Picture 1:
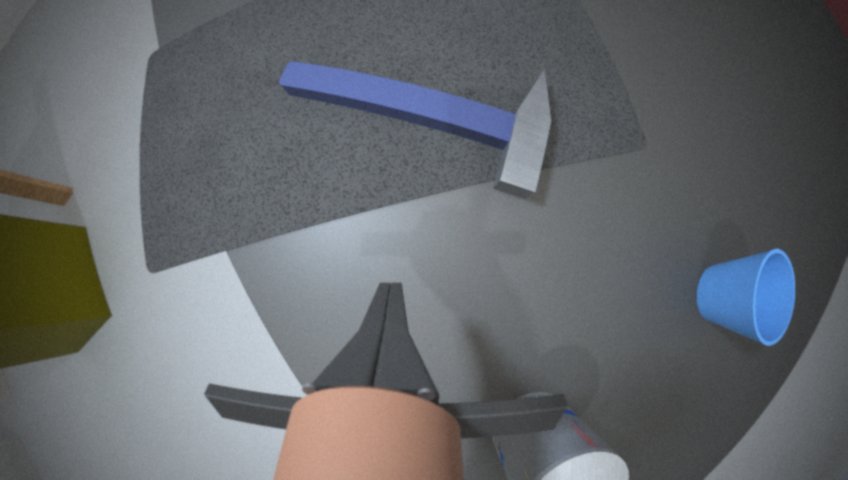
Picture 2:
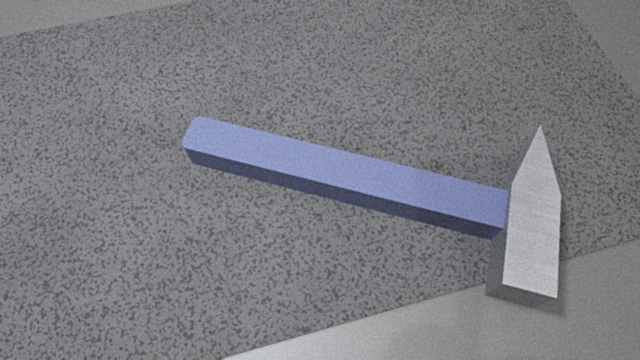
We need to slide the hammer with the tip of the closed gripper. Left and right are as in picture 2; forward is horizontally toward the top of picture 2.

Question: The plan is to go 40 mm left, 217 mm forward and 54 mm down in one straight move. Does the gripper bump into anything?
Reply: No
